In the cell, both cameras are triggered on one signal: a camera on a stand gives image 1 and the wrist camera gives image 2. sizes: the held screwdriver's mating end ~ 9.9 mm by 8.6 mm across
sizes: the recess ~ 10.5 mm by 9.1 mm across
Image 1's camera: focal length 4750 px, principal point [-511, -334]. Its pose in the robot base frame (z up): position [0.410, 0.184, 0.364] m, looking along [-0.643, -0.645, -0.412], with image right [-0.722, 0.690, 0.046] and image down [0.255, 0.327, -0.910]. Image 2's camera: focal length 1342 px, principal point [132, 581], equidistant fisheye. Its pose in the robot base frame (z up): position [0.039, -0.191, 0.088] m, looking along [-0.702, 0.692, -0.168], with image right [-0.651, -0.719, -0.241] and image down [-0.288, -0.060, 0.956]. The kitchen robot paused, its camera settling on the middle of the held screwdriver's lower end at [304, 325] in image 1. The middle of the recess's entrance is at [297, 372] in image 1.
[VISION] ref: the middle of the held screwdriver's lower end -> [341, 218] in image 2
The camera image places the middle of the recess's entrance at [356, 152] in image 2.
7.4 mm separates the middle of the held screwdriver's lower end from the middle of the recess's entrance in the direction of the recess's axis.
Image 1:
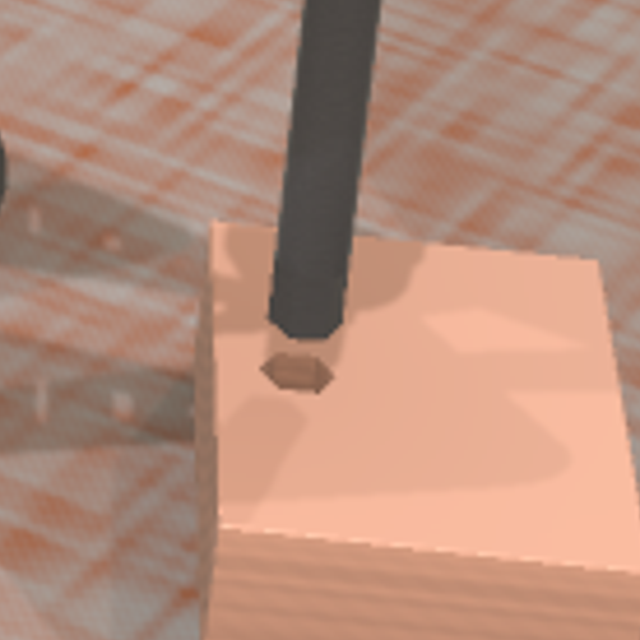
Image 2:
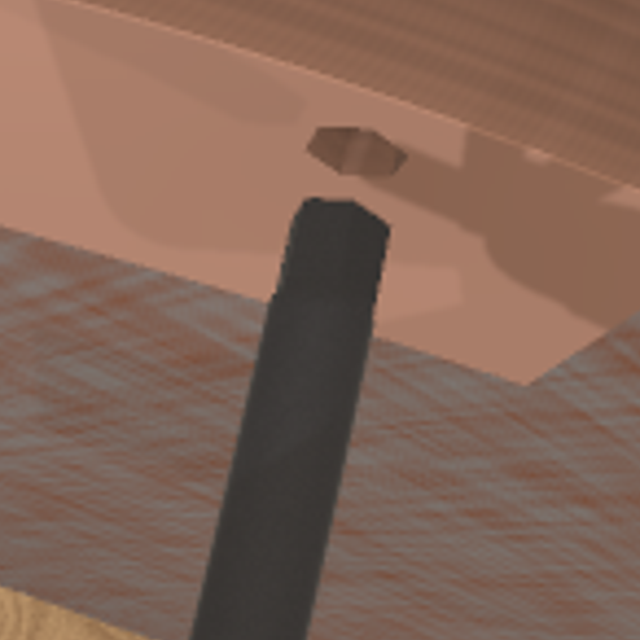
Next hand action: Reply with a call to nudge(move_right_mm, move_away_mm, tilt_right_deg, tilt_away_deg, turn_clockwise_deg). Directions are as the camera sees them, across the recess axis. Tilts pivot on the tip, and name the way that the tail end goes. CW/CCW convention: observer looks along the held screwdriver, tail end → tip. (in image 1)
nudge(0.0, 0.0, 1, 0, 2)
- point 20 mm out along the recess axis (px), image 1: [315, 243]
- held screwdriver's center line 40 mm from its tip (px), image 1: [335, 60]
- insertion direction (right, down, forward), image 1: [-0.05, 0.91, 0.41]
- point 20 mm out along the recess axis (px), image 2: [315, 339]
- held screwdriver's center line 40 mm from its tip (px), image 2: [250, 630]
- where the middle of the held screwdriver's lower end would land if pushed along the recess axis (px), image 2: [356, 152]
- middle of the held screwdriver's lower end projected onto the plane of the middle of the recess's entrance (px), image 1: [297, 372]
